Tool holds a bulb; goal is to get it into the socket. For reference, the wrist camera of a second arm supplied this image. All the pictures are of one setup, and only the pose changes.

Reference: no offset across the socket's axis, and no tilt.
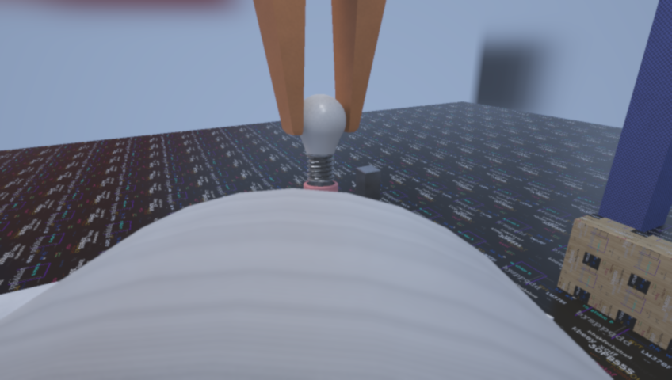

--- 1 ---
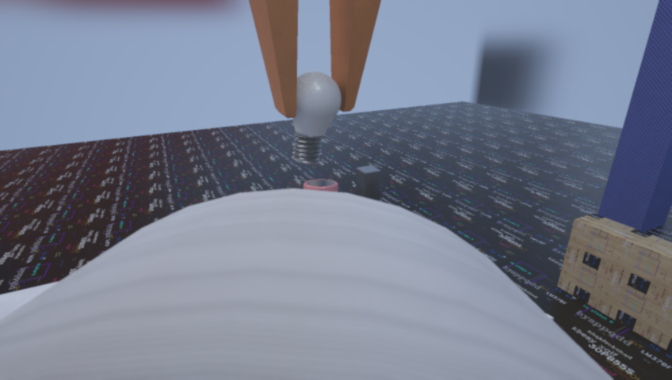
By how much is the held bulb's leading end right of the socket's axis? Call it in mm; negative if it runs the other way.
-6.4
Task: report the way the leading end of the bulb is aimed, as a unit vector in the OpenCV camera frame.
[-0.16, 0.93, 0.33]
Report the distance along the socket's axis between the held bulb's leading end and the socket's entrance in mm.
10.5 mm

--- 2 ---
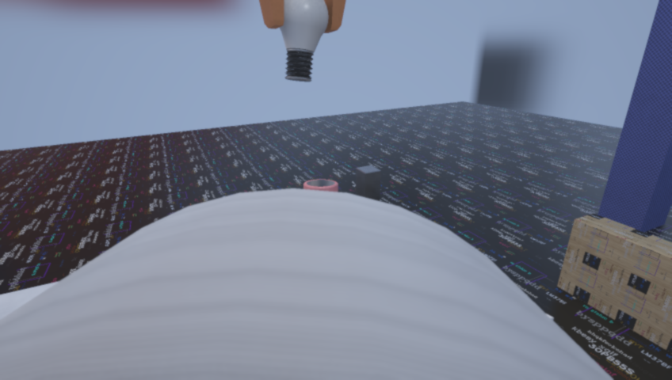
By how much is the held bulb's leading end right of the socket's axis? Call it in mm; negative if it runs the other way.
-9.1
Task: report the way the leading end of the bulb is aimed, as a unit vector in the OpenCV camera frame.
[-0.09, 0.97, 0.21]
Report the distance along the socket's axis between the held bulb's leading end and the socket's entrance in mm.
43.3 mm

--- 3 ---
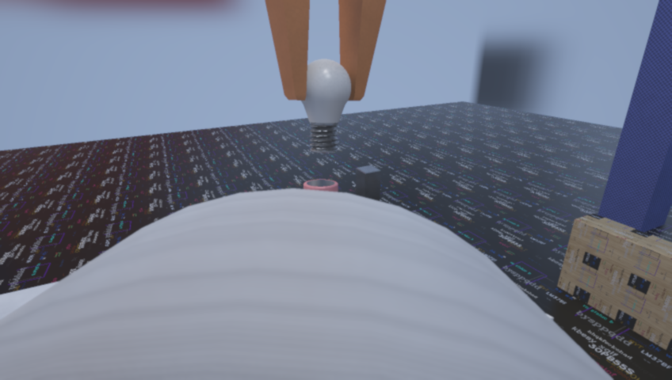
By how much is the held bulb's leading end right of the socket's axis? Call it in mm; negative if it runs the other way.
1.4
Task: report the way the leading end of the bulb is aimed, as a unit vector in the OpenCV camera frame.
[-0.01, 0.96, 0.27]
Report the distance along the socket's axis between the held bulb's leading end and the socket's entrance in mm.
14.6 mm

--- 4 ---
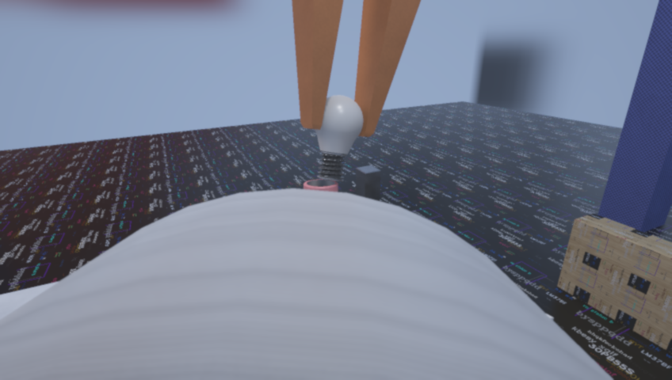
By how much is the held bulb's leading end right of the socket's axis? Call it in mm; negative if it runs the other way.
4.2
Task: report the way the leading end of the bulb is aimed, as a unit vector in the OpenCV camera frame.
[-0.13, 0.98, 0.14]
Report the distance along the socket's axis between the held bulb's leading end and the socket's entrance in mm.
1.4 mm

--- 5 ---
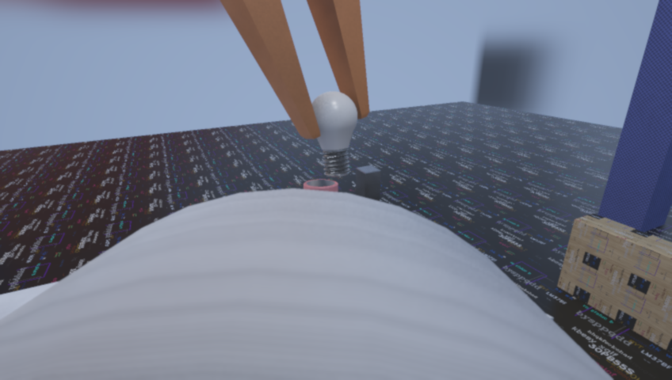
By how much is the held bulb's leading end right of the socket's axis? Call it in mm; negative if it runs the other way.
7.2
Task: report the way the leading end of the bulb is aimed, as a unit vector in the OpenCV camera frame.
[0.08, 0.96, 0.28]
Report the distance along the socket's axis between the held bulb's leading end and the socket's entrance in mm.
2.7 mm

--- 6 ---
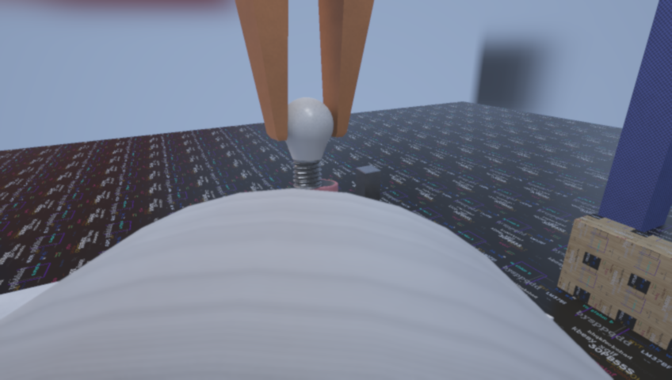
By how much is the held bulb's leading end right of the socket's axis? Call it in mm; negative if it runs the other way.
-5.7
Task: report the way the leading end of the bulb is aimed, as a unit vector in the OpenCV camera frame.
[-0.01, 0.96, 0.27]
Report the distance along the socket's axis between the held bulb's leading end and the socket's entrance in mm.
0.2 mm

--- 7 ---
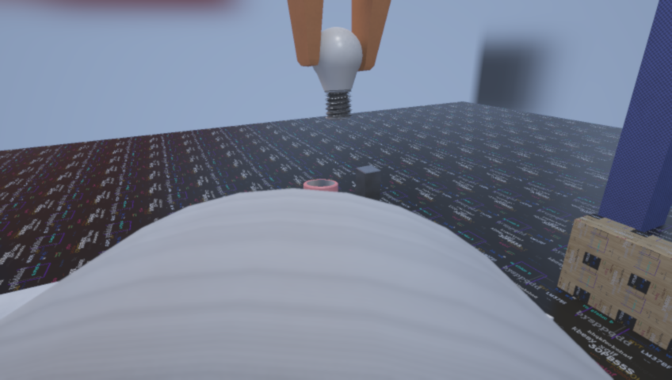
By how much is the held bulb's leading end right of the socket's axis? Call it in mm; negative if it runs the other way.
8.0
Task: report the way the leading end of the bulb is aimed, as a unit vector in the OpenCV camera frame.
[0.05, 0.95, 0.30]
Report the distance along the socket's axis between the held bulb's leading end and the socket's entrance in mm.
27.4 mm
